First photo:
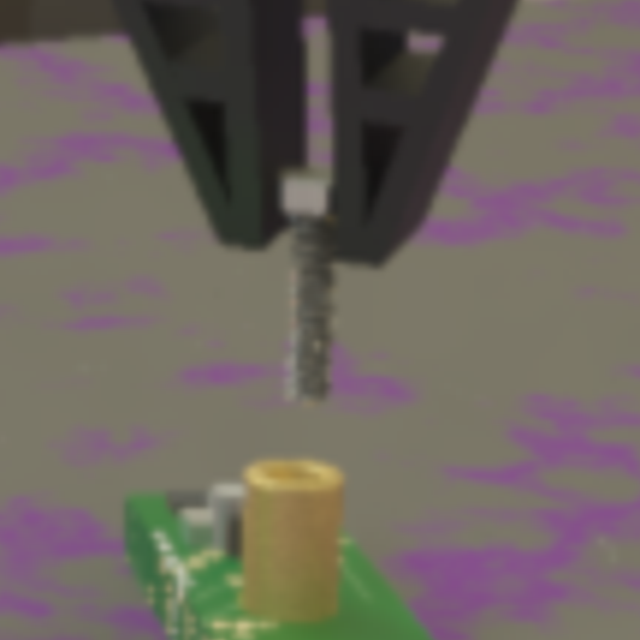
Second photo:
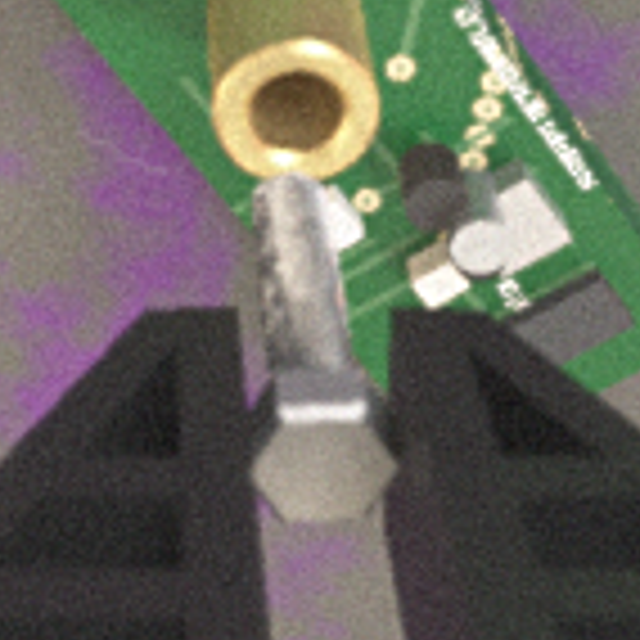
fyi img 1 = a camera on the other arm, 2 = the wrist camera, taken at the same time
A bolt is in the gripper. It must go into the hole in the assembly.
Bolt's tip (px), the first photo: [309, 397]
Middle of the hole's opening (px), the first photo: [295, 472]
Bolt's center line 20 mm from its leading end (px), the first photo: [315, 216]
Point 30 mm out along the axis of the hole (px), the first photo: [306, 203]
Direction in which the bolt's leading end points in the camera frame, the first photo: [-0.08, 0.94, 0.33]
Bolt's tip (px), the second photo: [289, 203]
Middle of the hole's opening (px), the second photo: [296, 117]
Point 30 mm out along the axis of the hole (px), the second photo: [334, 420]
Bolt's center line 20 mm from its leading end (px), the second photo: [316, 413]
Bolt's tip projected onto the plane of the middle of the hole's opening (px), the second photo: [281, 128]
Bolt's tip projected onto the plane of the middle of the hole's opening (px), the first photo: [306, 471]
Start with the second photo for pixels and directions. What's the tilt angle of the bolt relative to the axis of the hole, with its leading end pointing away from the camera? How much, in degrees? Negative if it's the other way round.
0
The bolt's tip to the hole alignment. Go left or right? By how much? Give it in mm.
Right, 1.1 mm
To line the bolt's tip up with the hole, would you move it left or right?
Right
